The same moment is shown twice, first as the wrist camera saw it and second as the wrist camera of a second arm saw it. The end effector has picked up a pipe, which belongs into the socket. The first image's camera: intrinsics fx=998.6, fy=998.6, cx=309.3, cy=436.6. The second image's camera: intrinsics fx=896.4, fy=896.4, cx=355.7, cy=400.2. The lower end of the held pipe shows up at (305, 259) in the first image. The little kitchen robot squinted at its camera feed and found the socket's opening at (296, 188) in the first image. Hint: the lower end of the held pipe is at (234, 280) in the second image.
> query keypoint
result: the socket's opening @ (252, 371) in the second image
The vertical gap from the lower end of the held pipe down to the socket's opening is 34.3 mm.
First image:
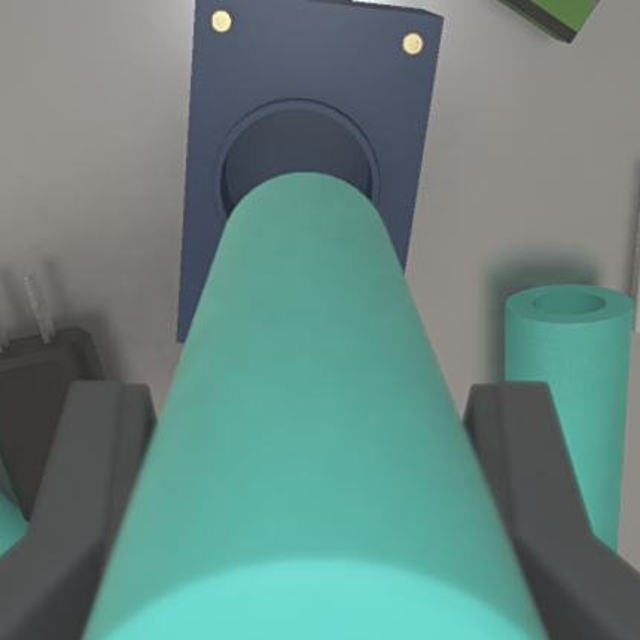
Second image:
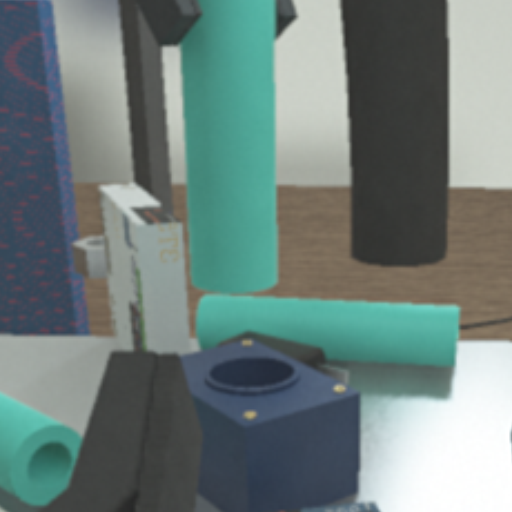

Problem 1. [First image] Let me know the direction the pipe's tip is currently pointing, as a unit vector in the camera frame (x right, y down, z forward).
[-0.01, -0.39, 0.92]
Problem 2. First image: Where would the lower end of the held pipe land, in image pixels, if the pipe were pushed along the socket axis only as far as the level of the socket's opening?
(305, 216)
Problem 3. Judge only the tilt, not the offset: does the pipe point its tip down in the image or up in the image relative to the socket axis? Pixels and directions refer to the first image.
down
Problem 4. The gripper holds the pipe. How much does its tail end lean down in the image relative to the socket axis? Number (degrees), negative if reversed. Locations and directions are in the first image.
-2
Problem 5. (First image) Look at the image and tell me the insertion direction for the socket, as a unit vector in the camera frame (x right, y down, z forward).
[0.00, -0.43, 0.90]
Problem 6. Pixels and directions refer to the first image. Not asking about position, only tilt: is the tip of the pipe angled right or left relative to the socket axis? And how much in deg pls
0°
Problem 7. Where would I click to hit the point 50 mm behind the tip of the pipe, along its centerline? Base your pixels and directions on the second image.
(230, 138)
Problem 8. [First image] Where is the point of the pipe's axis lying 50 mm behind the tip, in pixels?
(307, 345)
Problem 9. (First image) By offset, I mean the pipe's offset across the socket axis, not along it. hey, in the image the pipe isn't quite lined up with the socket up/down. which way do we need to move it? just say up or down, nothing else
up
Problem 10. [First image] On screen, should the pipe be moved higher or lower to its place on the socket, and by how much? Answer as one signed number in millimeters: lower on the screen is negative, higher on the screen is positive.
+5.9 mm
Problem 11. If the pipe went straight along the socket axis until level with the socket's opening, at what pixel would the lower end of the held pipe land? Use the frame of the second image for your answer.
(238, 368)
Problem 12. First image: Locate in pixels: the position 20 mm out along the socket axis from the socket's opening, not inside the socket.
(295, 209)
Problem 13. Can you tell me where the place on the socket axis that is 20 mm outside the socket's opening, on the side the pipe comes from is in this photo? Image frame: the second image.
(250, 320)
